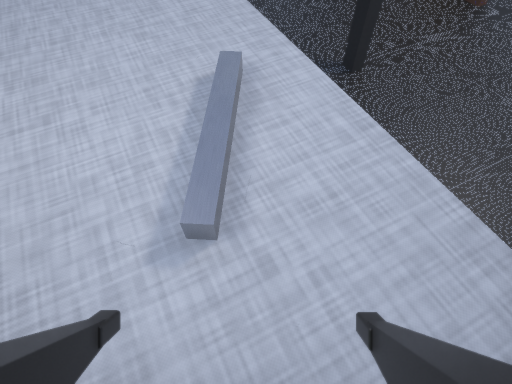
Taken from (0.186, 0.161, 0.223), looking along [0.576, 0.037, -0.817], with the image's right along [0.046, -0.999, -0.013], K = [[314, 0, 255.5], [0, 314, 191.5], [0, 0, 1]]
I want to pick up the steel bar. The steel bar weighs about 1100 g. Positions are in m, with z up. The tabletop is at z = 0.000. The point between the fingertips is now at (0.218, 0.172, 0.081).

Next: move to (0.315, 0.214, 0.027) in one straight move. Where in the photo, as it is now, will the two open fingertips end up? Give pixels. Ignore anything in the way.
(130, 200) and (263, 200)

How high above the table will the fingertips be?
0.027 m

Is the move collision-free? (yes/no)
yes
